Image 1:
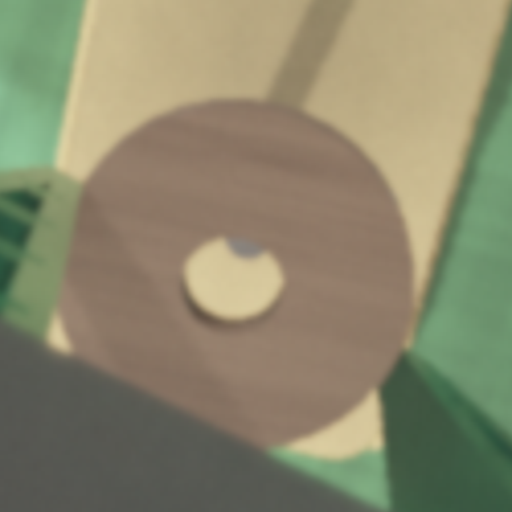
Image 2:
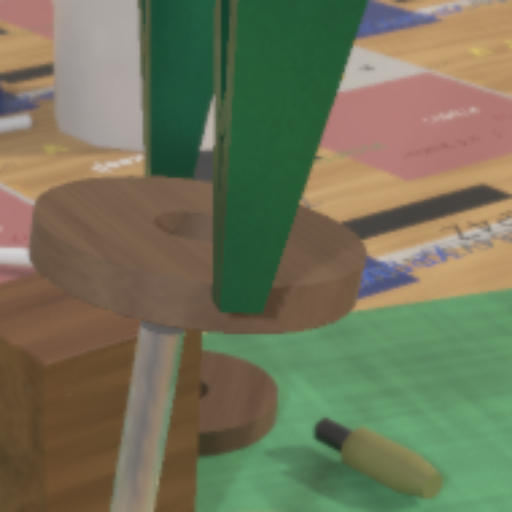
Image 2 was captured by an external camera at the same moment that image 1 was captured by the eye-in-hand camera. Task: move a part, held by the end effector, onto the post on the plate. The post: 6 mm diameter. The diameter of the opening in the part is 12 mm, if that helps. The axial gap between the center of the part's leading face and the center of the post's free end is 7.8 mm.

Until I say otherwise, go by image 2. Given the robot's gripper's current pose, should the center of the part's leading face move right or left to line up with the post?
left
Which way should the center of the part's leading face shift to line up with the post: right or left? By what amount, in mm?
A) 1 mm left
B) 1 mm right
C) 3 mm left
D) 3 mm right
C
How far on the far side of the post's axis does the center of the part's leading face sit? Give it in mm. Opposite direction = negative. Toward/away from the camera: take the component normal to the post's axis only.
0
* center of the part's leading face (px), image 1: [234, 271]
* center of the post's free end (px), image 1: [247, 237]
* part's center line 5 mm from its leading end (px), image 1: [232, 284]
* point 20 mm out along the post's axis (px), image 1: [241, 284]
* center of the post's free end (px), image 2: [162, 326]
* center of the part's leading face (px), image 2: [191, 272]
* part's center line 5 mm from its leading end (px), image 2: [197, 235]
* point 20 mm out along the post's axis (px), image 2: [187, 179]
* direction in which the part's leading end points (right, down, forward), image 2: [-0.10, 0.88, 0.47]
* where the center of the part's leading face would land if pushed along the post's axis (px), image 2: [181, 327]
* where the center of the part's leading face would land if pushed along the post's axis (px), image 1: [237, 254]
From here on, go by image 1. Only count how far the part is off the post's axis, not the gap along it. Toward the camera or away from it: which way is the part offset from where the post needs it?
Away
